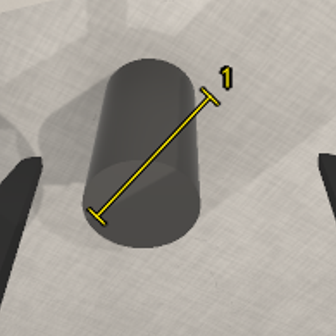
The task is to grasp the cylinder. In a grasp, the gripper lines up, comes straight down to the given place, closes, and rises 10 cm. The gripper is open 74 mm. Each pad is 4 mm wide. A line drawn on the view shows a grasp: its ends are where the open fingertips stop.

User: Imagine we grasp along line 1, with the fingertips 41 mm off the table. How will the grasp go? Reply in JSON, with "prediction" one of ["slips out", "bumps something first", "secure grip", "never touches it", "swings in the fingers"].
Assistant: {"prediction": "secure grip"}
